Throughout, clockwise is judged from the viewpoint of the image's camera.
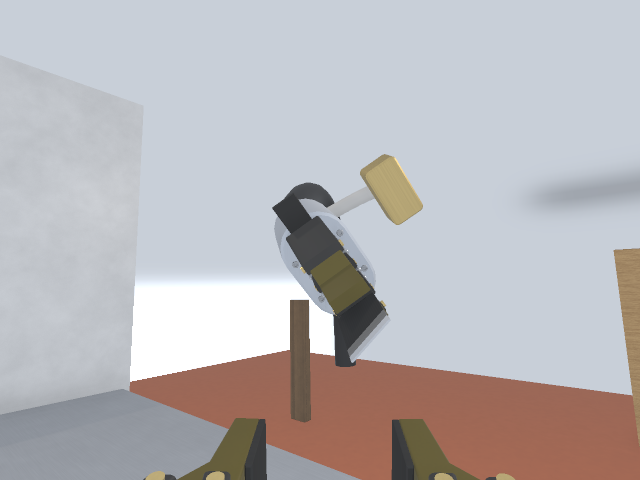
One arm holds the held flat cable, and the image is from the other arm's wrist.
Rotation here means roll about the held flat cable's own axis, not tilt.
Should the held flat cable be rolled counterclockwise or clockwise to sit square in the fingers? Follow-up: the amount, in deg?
clockwise, 17 degrees
